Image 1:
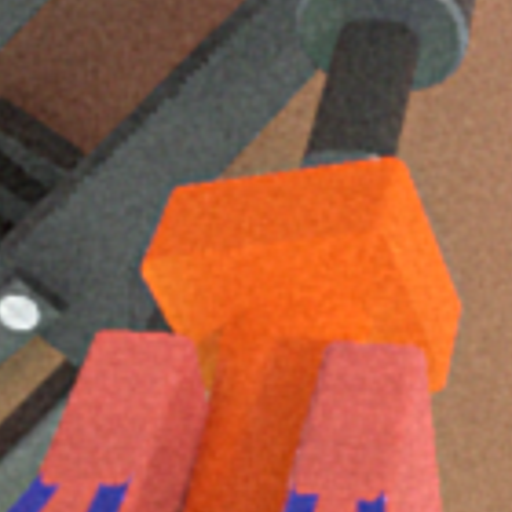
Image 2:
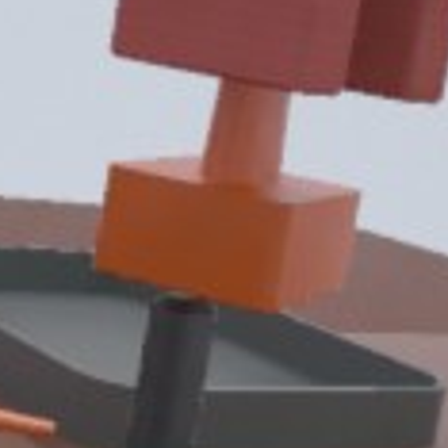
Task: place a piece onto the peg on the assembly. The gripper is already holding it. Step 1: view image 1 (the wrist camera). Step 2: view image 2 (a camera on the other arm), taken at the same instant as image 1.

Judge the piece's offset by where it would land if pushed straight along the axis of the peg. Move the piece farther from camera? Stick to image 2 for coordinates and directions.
Yes
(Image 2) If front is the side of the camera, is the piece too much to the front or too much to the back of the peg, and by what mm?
Too much to the front, 4.3 mm.
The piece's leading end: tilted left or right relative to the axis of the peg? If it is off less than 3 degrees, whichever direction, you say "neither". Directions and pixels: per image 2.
neither
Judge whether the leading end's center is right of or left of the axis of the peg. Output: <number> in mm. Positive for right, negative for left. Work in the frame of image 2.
2.7
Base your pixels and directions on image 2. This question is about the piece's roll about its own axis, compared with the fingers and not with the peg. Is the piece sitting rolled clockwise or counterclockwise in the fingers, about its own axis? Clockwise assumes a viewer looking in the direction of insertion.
counterclockwise
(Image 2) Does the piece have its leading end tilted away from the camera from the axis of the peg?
yes
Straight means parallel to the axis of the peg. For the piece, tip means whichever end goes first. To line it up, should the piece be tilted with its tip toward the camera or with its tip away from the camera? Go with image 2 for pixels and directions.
Tilt it 1.7° with its tip toward the camera.
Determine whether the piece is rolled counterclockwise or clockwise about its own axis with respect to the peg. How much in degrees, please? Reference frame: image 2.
13.2 degrees counterclockwise
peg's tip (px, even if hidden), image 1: x=343, y=183
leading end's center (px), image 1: x=320, y=251
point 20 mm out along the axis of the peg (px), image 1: x=299, y=357
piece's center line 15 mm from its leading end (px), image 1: x=280, y=383
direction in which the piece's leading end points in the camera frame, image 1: [0.04, -0.69, 0.72]
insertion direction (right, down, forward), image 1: [0.01, -0.69, 0.73]
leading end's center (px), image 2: x=221, y=278
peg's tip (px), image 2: x=187, y=294
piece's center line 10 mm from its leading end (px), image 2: x=242, y=165
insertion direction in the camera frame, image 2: [-0.17, 0.97, 0.18]
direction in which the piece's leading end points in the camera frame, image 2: [-0.15, 0.97, 0.20]
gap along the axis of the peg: 2.7 mm
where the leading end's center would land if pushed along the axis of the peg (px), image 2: x=216, y=309
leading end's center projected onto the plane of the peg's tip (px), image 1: x=325, y=230
